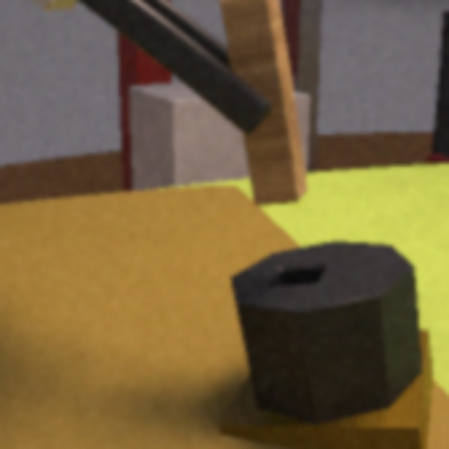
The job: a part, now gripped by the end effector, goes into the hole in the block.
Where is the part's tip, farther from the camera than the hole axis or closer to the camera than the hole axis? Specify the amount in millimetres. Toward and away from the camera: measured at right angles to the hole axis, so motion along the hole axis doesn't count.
Can't tell exactly from this view: somewhere between 9.0 mm closer and 3.0 mm farther. A closer look or another angle would help.
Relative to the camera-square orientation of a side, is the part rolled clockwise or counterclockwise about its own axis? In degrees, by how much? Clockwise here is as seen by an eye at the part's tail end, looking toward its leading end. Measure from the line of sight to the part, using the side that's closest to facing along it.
Unclear from this view: somewhere between 29° clockwise and 1° clockwise. A closer look or another angle would help.
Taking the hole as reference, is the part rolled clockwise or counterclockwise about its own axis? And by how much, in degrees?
Can't tell exactly from this view: somewhere between 16° clockwise and 12° counterclockwise. I'd look again from closer, or from another side.
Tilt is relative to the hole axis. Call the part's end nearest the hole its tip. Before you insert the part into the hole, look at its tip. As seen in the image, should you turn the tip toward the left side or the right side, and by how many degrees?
The right side, 2 degrees
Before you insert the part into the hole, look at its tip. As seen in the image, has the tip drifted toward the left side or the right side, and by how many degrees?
The left side, 2 degrees
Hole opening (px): (296, 275)
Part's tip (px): (281, 199)
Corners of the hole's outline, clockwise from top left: (279, 267), (325, 264), (316, 283), (266, 286)
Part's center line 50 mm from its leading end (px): (257, 49)
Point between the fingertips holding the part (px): (270, 117)
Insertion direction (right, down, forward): [0.20, 0.89, 0.40]
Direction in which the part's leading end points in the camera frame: [0.17, 0.90, 0.40]
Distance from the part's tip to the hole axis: 0.6 mm
